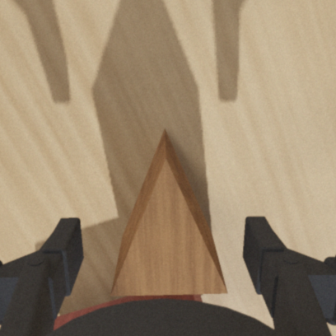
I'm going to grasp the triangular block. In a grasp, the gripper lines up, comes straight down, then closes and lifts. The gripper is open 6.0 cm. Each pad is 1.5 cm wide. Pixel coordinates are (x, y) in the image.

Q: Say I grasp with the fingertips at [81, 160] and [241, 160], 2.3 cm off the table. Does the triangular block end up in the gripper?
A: Yes.
